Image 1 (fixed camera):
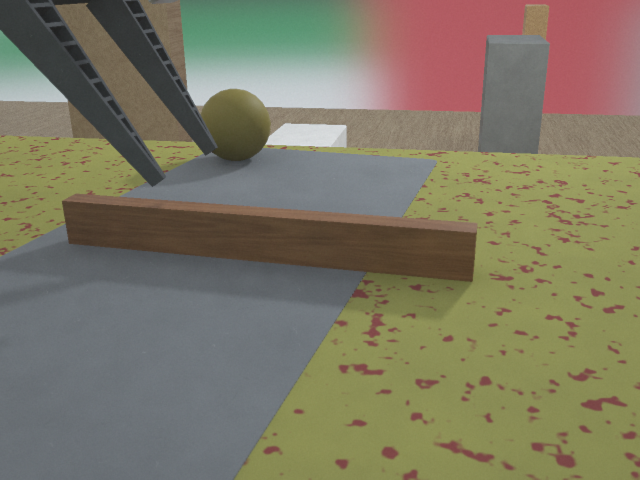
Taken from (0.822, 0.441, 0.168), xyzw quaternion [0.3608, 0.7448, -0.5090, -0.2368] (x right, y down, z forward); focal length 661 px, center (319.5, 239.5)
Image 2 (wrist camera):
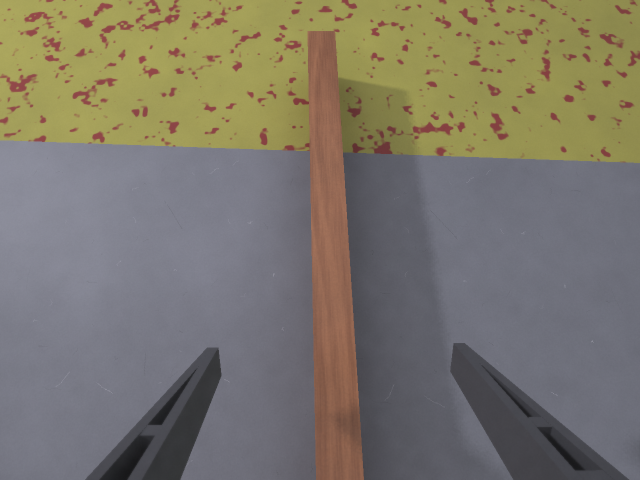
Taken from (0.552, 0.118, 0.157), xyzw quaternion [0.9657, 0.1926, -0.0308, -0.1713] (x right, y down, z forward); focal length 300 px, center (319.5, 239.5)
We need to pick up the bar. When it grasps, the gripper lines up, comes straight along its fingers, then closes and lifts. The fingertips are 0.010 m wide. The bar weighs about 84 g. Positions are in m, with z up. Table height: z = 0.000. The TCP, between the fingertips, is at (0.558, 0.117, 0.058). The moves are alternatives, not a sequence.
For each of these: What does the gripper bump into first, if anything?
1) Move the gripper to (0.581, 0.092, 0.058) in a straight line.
Nothing
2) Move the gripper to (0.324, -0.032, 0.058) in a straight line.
The ball
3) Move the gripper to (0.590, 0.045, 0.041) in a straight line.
Nothing
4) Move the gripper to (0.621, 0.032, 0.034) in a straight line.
Nothing
